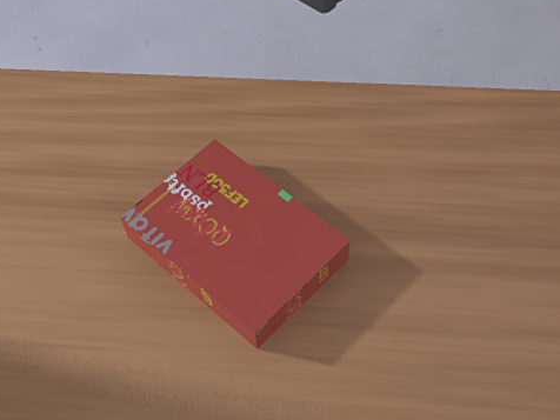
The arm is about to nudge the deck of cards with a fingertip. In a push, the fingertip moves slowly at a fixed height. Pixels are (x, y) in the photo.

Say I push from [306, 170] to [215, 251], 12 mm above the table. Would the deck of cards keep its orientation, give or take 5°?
Yes
